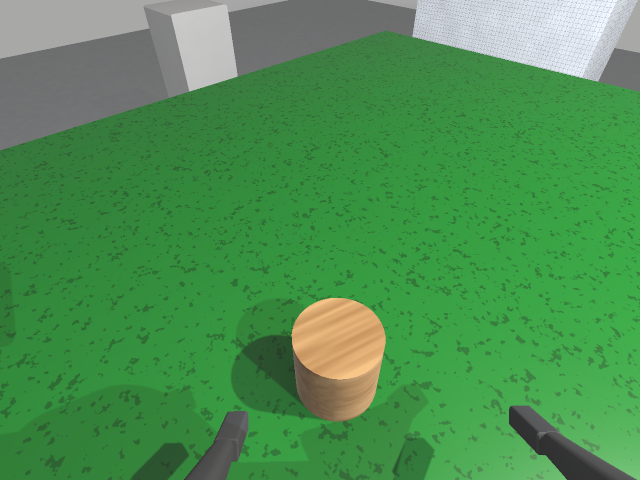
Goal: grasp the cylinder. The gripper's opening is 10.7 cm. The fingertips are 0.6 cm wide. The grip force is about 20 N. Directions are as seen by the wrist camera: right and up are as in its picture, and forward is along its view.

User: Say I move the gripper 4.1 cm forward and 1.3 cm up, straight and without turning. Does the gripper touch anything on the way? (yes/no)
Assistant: no
